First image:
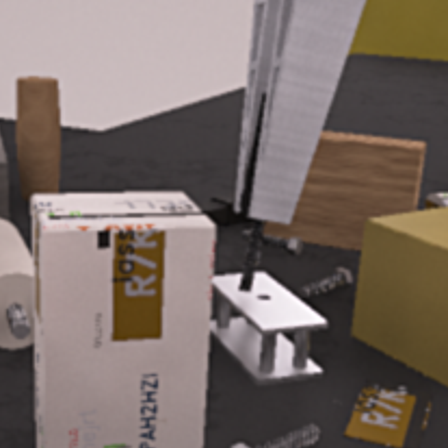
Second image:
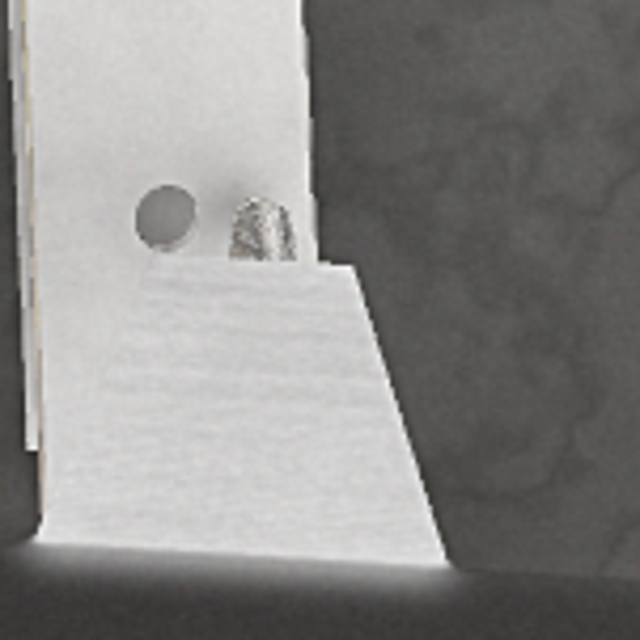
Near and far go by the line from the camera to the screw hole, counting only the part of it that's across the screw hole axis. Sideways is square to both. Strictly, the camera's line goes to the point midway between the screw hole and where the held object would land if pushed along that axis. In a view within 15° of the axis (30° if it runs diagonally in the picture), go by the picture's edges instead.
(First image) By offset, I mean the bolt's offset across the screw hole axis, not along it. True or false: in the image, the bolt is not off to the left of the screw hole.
False
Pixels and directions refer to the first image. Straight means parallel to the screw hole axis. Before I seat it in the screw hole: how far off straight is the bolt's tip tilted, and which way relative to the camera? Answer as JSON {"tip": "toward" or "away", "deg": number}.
{"tip": "toward", "deg": 13}
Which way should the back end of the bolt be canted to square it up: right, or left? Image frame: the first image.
It should be canted left.
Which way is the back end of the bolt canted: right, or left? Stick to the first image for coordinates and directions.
It's canted right.
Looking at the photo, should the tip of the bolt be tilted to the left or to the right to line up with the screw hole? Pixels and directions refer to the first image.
To the right.
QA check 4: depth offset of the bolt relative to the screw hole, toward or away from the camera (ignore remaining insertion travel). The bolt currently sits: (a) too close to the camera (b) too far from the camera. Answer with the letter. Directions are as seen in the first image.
a
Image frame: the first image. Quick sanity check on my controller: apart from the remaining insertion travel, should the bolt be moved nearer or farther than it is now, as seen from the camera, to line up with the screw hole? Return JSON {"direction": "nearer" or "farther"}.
{"direction": "farther"}
